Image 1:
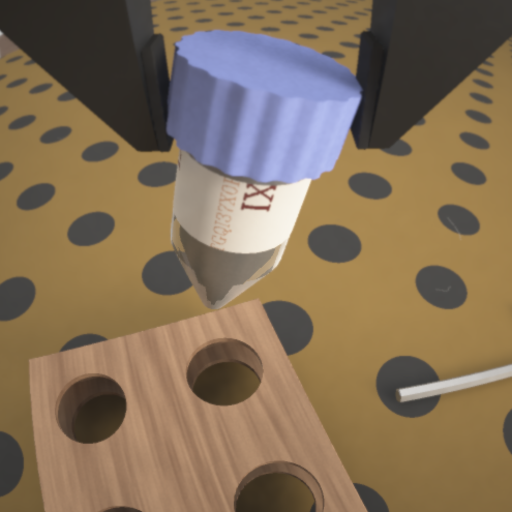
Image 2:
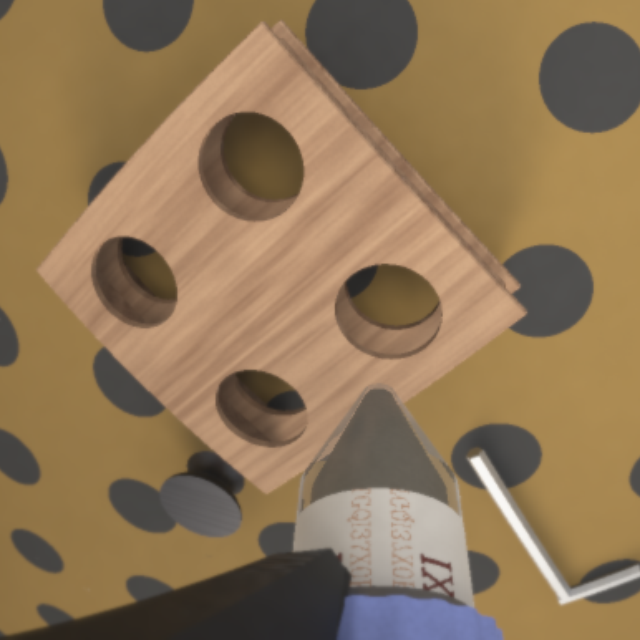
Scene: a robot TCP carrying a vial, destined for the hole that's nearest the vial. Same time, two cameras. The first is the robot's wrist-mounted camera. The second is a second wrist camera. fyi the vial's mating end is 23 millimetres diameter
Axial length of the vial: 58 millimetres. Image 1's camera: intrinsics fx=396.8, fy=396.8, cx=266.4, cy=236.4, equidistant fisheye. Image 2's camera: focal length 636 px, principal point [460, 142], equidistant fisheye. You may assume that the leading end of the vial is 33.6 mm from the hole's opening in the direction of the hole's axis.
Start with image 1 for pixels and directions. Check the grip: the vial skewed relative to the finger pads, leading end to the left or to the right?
left
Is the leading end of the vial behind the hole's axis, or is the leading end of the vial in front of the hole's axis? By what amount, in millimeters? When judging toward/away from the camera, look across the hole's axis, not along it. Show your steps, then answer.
Image 1: leading end at [213, 299], hole at [224, 370]
Image 2: leading end at [379, 395], hole at [388, 313]
Let g be the gap along the axis, d the offset away from image 1's camera, and s the offset to the right in image 1
s ≈ -0.5 mm
In image 1 it looks 17.0 mm out along the axis: 0.45 g + 0.89 d = 17.0
In image 2 it looks 14.1 mm out along the axis: 0.46 g - 0.59 d + 0.66 s = 14.1
Solving: g = 33.9 mm, d = 2.0 mm
=> behind, 2.0 mm
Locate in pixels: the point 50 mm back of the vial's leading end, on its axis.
[260, 104]
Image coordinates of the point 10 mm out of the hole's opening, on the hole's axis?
[222, 354]
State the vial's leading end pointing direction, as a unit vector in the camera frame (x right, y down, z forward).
[-0.23, 0.71, 0.66]
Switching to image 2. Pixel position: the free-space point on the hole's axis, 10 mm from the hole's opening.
[383, 335]
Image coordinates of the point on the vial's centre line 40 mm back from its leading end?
[381, 608]
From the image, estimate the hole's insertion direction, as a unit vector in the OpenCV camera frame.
[-0.02, -0.20, 0.98]
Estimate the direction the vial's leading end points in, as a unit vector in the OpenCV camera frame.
[-0.10, -0.38, 0.92]
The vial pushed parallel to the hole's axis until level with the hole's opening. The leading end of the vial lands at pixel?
[394, 308]
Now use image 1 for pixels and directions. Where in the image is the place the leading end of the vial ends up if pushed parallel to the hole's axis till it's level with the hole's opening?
[221, 365]
